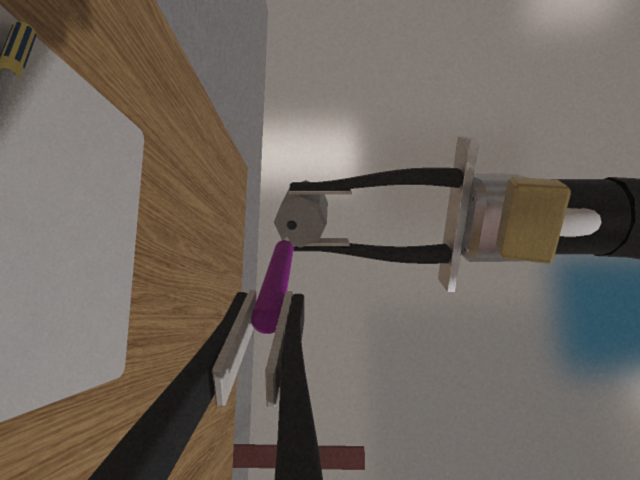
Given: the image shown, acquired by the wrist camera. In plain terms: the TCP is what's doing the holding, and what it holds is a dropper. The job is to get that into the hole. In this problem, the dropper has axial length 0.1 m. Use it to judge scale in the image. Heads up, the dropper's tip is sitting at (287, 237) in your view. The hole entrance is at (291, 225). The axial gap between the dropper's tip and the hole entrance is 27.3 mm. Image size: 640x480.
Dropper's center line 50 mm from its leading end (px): (279, 267)
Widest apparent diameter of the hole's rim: 10 px
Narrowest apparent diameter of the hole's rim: 10 px
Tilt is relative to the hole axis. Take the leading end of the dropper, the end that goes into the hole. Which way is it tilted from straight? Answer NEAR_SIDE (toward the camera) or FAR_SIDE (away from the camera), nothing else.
FAR_SIDE
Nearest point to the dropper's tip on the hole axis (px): (286, 240)
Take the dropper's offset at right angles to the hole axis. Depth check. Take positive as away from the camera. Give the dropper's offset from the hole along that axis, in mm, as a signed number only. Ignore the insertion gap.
-1.4
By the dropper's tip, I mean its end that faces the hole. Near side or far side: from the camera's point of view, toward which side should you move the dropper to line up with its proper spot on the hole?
Far side
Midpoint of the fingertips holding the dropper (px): (271, 304)
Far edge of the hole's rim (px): (290, 229)
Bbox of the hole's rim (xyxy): [286, 220, 296, 230]
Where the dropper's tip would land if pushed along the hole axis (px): (292, 223)
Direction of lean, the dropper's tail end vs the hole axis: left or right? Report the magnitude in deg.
Right, 1°
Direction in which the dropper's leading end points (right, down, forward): [-0.03, -0.26, 0.97]
